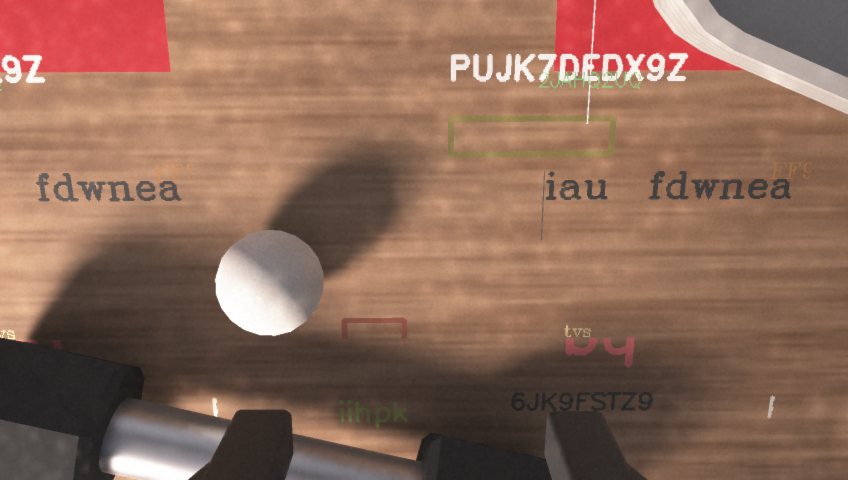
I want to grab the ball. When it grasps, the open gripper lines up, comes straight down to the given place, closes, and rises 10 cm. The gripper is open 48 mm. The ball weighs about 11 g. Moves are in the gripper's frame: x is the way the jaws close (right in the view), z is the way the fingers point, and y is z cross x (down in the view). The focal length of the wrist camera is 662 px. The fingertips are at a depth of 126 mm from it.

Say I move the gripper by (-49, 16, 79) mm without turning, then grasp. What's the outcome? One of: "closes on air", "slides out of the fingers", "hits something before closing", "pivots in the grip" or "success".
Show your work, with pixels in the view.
Open fingertips: (185, 339) and (340, 340)
Their height above the table: 23 mm
Way in: clear.
The fingers overlap it by 4 mm from their tips.
They meet a corner or a slope.
That's too steep for friction to hold.
Answer: slides out of the fingers

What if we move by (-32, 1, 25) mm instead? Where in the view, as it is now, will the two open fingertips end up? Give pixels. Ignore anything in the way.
(174, 377) and (386, 378)
